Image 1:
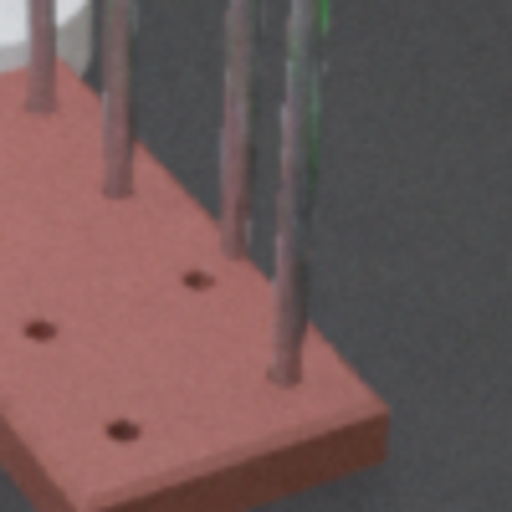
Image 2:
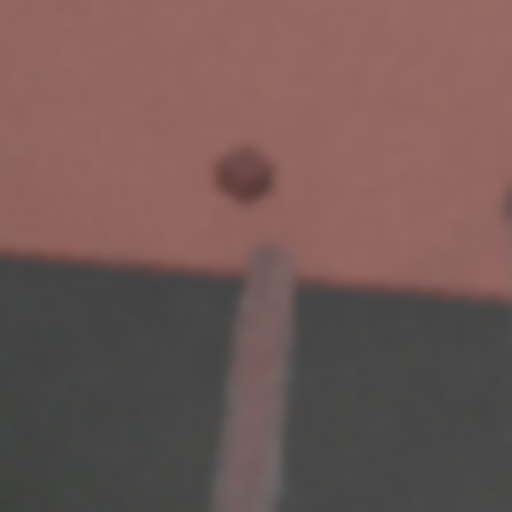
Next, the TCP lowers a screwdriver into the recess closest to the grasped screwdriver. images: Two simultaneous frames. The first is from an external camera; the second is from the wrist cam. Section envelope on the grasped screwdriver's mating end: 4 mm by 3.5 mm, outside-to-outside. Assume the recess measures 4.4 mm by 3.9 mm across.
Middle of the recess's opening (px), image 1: (199, 278)
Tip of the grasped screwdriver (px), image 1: (234, 252)
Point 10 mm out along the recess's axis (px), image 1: (201, 213)
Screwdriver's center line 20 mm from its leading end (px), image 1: (240, 120)
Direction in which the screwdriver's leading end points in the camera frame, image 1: [0.00, 0.74, 0.67]
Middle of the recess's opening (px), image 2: (244, 180)
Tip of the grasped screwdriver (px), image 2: (270, 265)
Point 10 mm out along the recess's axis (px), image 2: (236, 239)
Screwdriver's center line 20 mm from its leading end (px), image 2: (256, 394)
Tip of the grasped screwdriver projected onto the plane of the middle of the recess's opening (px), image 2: (270, 264)
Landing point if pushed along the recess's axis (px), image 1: (234, 253)
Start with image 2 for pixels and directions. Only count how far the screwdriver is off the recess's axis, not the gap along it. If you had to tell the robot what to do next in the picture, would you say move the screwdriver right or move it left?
I'd say move it left.
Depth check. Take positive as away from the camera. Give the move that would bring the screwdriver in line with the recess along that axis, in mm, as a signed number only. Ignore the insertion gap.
-6
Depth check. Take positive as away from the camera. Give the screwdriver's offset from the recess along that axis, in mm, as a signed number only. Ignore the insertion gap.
+6
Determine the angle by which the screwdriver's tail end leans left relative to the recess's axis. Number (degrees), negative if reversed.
0
